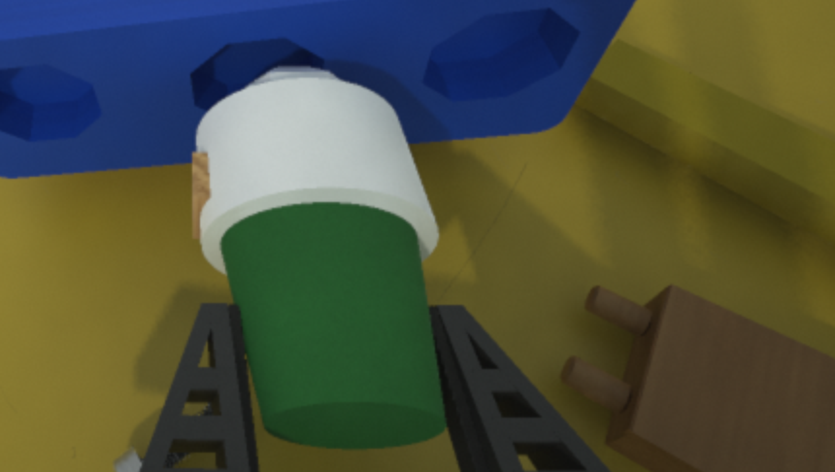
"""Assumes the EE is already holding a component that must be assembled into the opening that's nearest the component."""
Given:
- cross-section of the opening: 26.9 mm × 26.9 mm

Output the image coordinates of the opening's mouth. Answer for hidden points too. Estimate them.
(256, 83)

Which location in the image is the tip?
(287, 95)

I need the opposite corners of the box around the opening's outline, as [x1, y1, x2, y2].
[190, 38, 323, 121]

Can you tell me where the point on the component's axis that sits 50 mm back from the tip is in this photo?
(335, 337)

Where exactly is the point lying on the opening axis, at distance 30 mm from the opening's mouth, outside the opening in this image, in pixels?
(279, 214)

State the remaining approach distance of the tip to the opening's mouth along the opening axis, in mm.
3.4 mm

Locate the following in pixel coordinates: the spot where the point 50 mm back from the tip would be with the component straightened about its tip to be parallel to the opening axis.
(342, 353)

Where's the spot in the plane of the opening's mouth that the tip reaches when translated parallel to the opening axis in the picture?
(284, 82)

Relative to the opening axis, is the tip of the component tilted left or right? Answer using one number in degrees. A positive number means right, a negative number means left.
+0.8

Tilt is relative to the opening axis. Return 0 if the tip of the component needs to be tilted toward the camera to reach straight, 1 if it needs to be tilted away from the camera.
0

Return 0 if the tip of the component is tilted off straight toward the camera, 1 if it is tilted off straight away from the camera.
1

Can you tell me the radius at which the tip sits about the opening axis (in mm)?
5.8 mm

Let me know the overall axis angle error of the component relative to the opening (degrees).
7.3°
